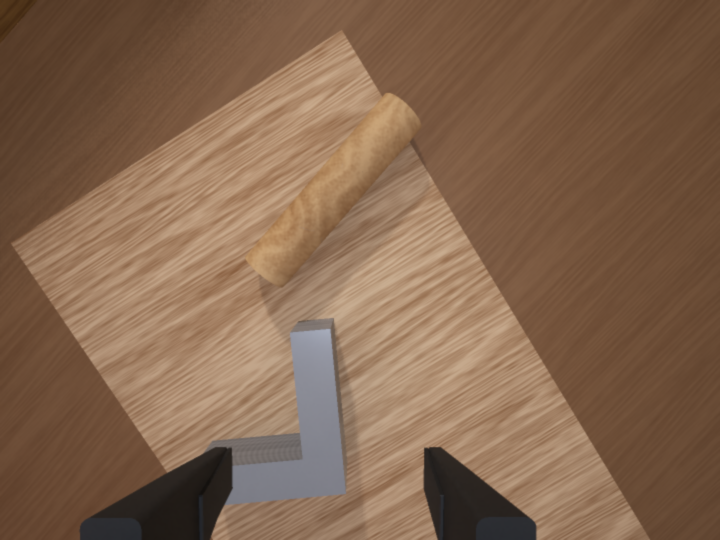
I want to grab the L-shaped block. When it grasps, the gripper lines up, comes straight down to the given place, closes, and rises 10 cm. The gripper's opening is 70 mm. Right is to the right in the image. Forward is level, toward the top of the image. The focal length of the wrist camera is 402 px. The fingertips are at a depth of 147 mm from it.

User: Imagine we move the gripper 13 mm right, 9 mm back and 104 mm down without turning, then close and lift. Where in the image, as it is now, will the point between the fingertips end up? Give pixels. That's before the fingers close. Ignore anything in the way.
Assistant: (361, 389)

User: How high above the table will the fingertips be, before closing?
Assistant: 17 mm

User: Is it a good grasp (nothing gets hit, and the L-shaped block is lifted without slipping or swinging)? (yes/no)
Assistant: no
